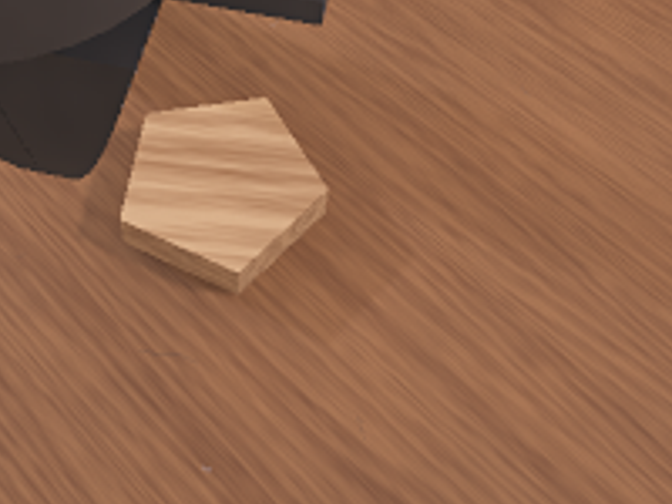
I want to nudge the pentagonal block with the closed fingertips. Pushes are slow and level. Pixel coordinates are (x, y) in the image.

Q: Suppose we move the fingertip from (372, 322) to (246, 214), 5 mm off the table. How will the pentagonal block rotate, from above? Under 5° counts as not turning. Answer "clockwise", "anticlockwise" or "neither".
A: neither
